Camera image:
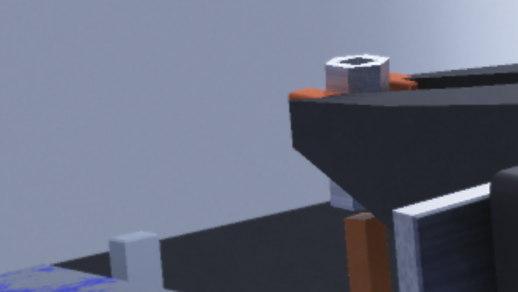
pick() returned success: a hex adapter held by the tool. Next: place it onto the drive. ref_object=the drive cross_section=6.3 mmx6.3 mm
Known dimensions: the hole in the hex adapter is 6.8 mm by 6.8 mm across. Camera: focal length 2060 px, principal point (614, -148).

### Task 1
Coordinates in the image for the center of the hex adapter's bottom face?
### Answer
(362, 202)
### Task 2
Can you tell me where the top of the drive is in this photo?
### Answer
(364, 216)
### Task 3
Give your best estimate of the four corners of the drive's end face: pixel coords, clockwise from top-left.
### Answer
(343, 218), (363, 212), (385, 213), (365, 219)
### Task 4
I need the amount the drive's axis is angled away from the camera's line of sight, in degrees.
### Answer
80°
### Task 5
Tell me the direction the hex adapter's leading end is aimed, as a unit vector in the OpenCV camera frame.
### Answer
[0.03, 1.00, 0.09]
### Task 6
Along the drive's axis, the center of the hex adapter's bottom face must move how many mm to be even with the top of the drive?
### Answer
3 mm
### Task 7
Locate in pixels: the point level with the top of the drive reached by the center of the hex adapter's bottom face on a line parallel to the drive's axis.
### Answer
(363, 216)
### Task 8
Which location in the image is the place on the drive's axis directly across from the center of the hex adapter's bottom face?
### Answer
(363, 202)
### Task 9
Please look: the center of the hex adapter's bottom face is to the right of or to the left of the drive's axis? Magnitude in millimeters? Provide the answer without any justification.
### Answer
0 mm
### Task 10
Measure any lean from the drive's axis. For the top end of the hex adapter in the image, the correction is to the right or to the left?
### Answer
left
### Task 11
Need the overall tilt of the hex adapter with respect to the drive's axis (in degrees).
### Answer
6°
